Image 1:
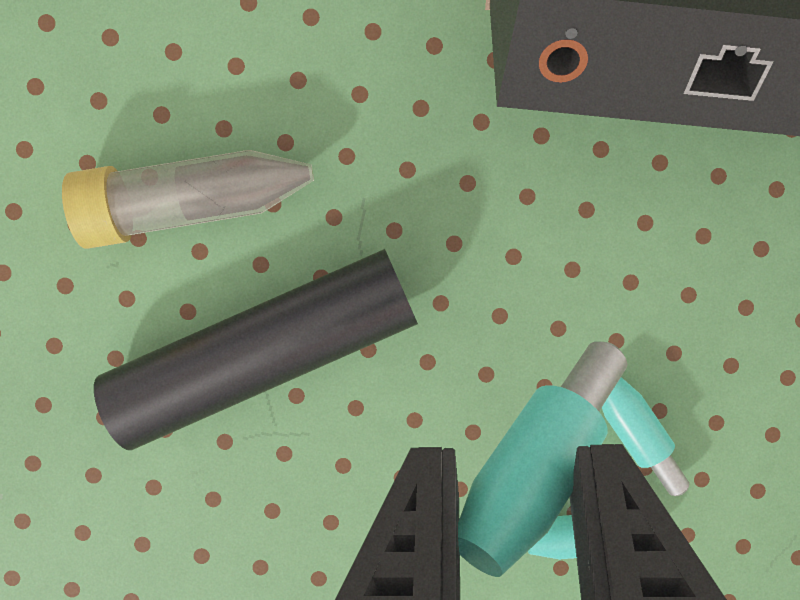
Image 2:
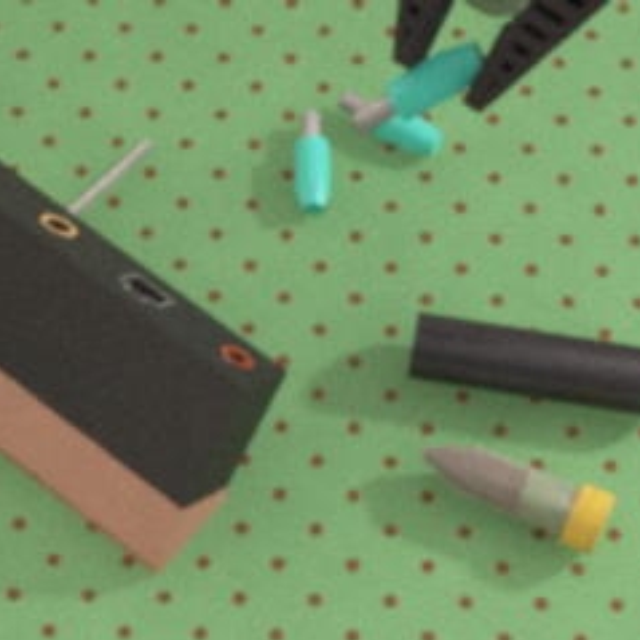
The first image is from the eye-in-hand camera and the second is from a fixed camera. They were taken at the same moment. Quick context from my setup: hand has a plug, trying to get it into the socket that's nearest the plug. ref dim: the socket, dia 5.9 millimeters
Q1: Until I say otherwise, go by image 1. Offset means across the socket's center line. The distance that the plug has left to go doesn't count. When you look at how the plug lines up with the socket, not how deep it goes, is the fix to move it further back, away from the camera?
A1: No
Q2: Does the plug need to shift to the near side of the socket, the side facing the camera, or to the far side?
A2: near
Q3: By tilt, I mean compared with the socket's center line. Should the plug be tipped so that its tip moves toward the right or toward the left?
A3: Its tip should move toward the left.
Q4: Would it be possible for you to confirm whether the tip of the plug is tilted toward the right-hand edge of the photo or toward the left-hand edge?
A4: It is tilted toward the right-hand edge.
